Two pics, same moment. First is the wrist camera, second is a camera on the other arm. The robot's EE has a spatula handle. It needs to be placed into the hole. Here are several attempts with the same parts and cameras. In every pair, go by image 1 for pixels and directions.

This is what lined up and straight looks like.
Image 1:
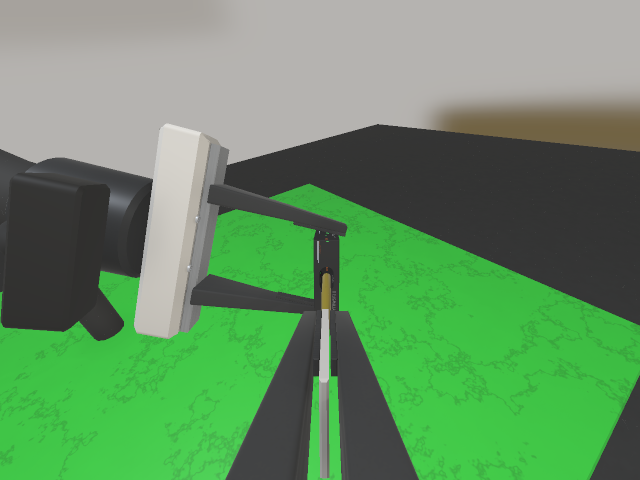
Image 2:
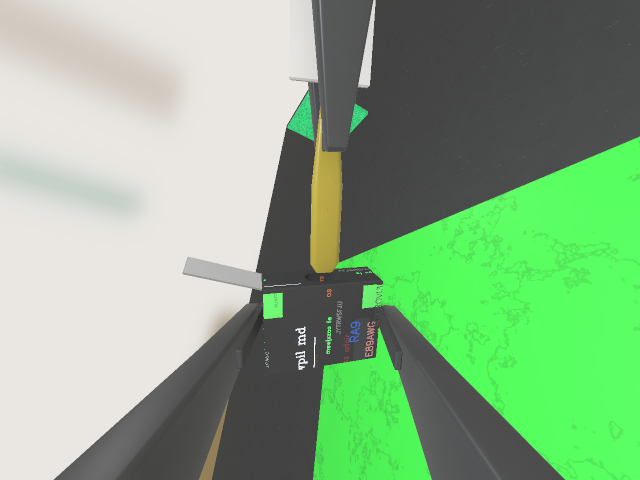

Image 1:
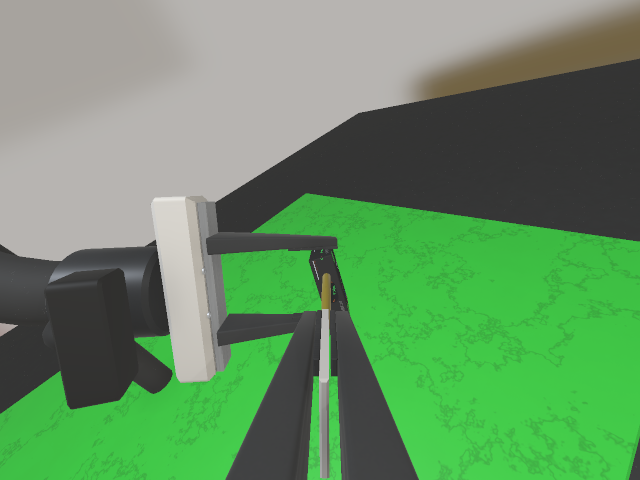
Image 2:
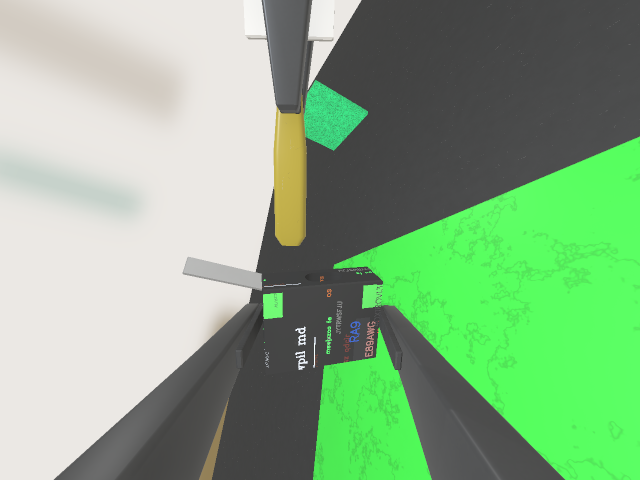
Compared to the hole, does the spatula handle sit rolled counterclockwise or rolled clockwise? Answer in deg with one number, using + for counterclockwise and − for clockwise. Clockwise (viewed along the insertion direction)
-16
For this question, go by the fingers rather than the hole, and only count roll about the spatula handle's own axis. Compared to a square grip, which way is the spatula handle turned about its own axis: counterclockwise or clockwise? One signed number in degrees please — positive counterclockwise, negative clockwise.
0
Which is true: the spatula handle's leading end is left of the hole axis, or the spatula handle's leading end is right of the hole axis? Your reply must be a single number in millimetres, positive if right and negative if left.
-3
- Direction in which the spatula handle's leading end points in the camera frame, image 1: [0.00, -0.20, 0.98]

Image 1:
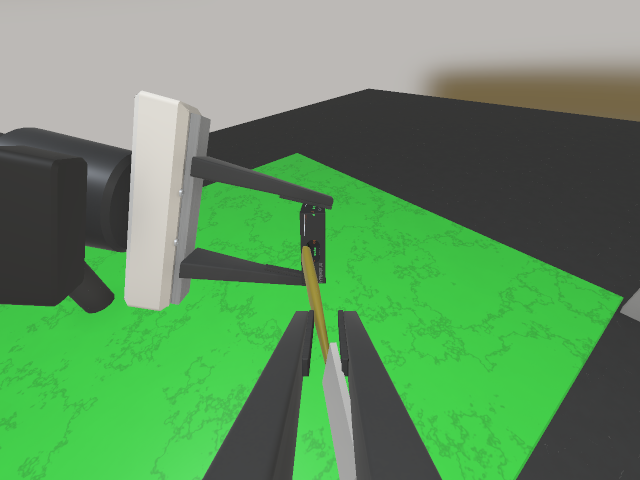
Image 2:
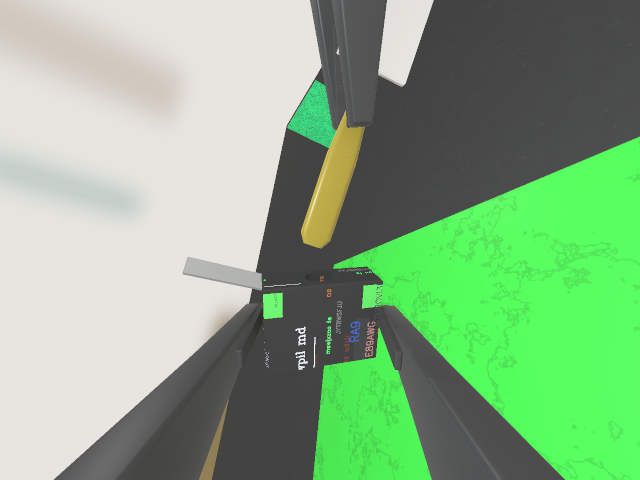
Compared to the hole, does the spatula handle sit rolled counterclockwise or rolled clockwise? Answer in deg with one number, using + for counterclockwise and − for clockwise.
-4
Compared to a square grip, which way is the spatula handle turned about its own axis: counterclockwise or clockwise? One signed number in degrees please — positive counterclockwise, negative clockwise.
-7
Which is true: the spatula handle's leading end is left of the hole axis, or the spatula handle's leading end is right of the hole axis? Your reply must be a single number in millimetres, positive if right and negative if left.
-6
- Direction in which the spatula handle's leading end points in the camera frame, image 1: [-0.19, -0.60, 0.78]
